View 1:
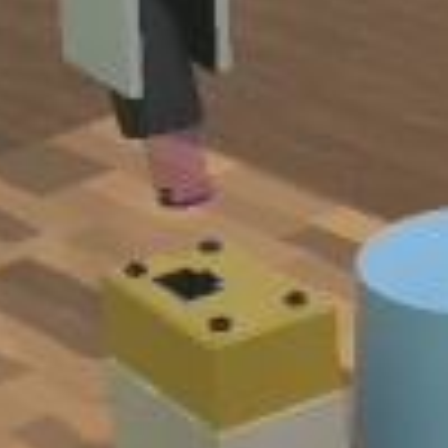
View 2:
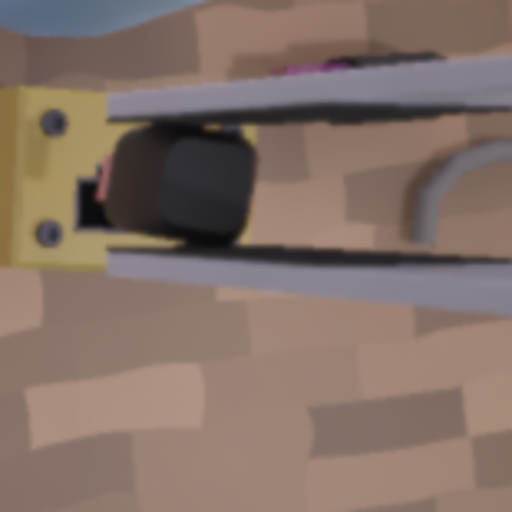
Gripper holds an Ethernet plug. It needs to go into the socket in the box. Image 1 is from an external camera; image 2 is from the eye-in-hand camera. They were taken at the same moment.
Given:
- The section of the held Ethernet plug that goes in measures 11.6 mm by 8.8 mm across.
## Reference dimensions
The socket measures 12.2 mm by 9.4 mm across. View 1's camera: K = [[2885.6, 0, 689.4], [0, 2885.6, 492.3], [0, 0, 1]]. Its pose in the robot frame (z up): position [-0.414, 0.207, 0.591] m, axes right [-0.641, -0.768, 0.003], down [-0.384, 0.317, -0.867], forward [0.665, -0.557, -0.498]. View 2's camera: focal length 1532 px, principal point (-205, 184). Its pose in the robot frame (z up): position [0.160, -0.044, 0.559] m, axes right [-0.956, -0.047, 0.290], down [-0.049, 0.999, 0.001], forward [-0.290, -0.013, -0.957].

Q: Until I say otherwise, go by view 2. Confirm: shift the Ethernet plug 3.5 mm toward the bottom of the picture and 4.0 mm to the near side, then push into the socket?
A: No. That move goes the wrong way. Swing the Ethernet plug's rear end 19 deg to the far side, pivoting on its tip. Turn it 7 deg counterclockwise, as seen from its rear end. Shift the Ethernet plug 3.5 mm toward the bottom of the picture and 4.0 mm to the far side. Then slide it straight in.
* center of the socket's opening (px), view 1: (187, 284)
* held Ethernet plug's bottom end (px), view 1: (184, 203)
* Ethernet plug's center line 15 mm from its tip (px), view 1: (164, 129)
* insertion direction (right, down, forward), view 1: [0.00, 0.87, 0.50]
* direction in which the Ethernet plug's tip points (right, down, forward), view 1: [0.22, 0.94, 0.27]
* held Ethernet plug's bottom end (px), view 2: (139, 183)
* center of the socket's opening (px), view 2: (114, 206)
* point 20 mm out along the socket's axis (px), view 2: (181, 208)
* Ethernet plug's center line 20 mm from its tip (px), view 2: (168, 184)
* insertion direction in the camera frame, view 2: [-0.29, 0.00, 0.96]
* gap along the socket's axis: 15.0 mm
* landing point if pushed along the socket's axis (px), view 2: (91, 183)
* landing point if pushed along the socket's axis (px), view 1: (191, 272)
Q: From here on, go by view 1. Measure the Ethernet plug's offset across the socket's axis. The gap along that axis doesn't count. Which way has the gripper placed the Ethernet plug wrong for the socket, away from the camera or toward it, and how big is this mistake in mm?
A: Away from the camera, 5.2 mm.
